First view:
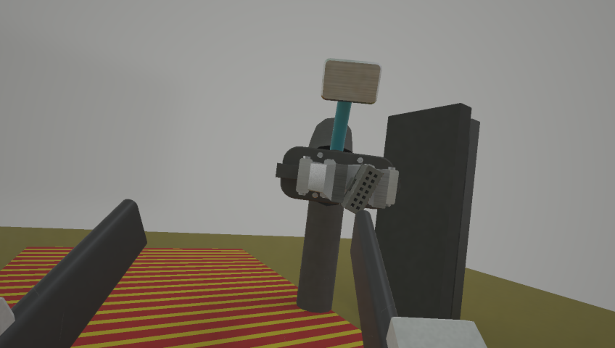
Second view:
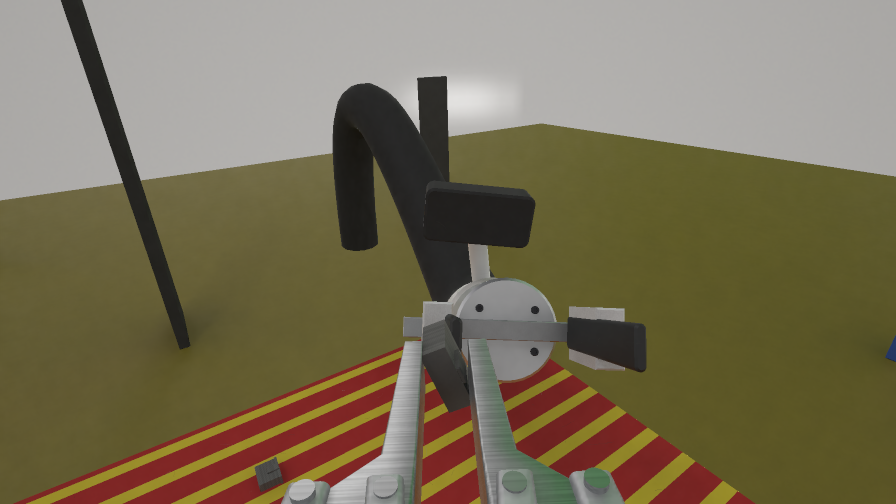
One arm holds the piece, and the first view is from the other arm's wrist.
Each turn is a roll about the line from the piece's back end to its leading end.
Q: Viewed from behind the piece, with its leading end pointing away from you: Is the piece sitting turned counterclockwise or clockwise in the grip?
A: counterclockwise
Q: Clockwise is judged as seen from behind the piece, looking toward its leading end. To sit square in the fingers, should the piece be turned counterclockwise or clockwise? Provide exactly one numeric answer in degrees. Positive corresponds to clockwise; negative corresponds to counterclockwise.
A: +21
